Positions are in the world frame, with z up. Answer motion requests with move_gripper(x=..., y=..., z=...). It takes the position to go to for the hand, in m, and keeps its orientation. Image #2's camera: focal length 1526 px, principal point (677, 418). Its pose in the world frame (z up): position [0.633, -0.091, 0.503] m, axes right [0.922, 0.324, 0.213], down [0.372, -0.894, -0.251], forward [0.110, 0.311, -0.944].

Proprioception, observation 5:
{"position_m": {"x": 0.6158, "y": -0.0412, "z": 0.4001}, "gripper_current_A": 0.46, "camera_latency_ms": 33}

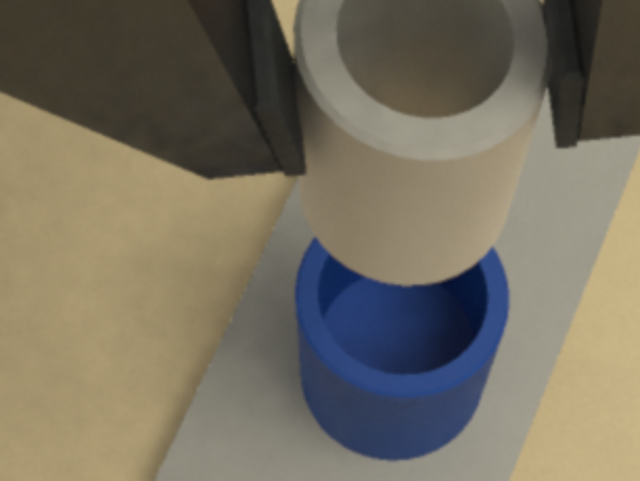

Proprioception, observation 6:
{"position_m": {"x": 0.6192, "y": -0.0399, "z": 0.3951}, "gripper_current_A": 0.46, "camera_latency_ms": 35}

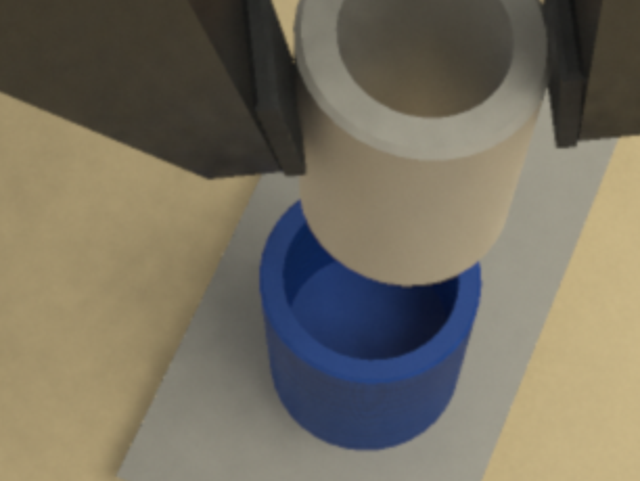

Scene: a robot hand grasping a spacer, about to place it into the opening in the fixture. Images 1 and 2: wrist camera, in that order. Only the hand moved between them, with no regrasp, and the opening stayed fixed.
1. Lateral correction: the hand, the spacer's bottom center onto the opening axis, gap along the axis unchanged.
move_gripper(x=0.6159, y=-0.0372, z=0.3951)
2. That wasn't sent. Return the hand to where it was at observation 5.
move_gripper(x=0.6158, y=-0.0412, z=0.4001)
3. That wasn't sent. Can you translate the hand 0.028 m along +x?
move_gripper(x=0.6472, y=-0.0399, z=0.3951)
